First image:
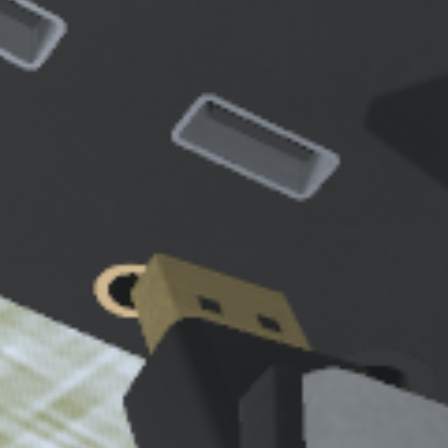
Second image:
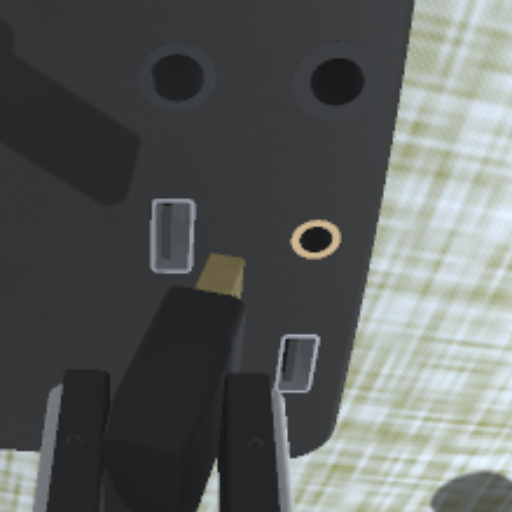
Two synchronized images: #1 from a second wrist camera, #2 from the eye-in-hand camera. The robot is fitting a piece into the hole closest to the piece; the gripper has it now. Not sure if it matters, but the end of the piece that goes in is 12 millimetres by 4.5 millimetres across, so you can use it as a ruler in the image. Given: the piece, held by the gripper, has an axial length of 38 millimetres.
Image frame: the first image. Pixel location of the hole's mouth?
(255, 148)
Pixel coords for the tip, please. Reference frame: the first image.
(207, 293)
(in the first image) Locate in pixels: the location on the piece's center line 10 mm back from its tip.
(239, 370)
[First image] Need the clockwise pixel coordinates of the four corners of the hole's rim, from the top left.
(206, 98), (334, 159), (302, 195), (176, 136)
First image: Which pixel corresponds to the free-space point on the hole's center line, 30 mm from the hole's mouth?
(260, 425)
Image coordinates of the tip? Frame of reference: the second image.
(224, 293)
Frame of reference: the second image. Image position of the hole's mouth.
(172, 236)
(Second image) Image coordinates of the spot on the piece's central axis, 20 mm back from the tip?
(186, 385)
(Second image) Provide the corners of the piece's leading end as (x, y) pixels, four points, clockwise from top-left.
(210, 251), (244, 257), (237, 332), (205, 326)
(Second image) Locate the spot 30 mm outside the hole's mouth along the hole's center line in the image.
(169, 396)
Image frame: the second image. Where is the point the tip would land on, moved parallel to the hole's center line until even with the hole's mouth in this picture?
(222, 238)
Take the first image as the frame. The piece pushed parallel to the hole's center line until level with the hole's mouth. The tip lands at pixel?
(210, 200)
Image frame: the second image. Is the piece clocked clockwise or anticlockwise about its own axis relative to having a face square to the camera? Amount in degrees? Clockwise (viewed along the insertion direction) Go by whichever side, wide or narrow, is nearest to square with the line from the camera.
14.4 degrees anticlockwise
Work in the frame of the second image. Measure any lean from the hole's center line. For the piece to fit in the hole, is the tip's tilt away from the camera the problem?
Yes
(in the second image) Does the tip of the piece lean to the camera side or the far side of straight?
It leans to the far side, by 8.9°.
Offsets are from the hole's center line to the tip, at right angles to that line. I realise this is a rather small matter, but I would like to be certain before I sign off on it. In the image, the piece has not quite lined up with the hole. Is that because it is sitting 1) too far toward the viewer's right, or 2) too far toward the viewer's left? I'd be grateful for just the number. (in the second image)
1
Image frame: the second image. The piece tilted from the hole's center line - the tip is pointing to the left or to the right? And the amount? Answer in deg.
14.4 degrees right
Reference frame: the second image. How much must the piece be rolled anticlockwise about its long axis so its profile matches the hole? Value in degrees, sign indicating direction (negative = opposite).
-0.5
